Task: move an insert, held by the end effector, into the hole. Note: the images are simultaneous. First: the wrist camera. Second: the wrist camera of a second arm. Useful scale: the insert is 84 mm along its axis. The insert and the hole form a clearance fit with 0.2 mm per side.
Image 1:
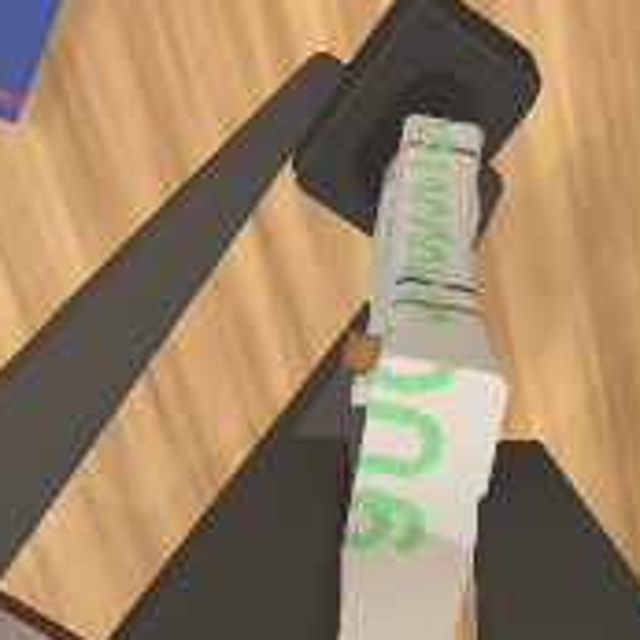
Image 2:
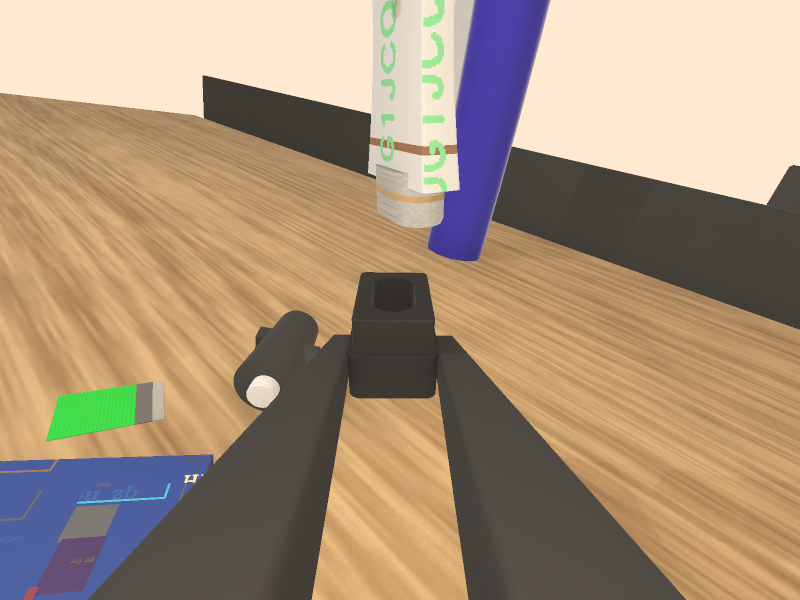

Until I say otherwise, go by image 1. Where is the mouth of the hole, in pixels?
(414, 141)
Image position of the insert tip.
(423, 221)
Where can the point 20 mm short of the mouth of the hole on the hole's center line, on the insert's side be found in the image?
(414, 181)
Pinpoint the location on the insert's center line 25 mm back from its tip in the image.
(420, 287)
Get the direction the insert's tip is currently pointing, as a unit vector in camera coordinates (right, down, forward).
[0.03, -0.34, 0.94]
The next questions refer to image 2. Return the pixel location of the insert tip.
(408, 216)
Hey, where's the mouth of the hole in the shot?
(393, 293)
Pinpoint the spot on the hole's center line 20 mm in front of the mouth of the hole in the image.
(394, 225)
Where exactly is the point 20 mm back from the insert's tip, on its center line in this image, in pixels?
(409, 130)
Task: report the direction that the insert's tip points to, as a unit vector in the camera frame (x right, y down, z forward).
[0.01, 0.89, 0.45]
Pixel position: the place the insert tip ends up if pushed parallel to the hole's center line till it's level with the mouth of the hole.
(406, 298)
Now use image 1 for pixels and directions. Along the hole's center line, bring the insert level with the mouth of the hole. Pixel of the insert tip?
(423, 171)
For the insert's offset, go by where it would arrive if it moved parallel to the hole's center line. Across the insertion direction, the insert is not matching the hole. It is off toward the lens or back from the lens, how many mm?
Back from the lens, 5 mm.
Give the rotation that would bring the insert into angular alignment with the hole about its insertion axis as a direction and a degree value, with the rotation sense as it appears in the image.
clockwise 26 deg
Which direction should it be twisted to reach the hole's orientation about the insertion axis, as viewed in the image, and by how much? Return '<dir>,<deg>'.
clockwise,26
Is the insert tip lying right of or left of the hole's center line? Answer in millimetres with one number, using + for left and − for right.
-1
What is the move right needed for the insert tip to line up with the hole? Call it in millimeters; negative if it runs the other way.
-1
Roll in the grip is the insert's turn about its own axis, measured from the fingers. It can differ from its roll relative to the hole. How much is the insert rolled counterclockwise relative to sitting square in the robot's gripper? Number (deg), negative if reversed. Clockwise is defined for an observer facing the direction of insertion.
-9
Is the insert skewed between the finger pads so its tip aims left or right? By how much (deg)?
1° right
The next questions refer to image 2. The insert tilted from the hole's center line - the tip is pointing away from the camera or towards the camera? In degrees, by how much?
0°
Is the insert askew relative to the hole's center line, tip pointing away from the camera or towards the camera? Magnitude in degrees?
0°
